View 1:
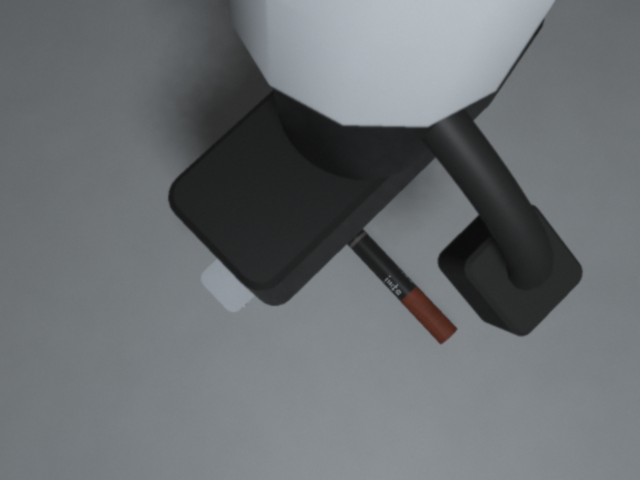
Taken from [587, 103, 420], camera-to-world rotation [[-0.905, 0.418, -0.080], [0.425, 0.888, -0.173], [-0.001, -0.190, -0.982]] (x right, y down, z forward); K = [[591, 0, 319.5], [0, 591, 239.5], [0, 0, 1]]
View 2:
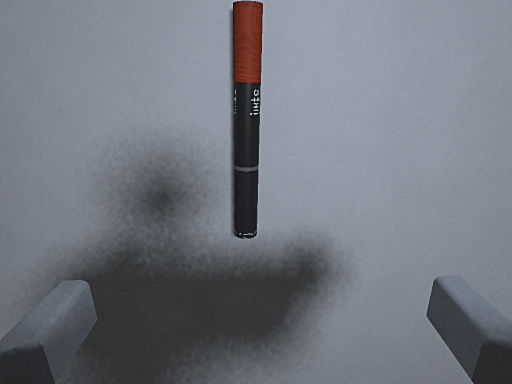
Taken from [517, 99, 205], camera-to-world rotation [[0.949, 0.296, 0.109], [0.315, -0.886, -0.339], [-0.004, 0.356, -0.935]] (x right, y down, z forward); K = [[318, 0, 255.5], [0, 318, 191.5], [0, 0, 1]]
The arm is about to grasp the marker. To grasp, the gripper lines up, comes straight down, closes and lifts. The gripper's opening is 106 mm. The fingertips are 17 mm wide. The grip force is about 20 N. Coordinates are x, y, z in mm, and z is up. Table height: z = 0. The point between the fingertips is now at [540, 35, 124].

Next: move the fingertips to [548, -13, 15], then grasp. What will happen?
The fingers miss it, and close on air.

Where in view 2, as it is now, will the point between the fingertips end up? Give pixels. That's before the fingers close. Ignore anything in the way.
[247, 251]

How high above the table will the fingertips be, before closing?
15 mm
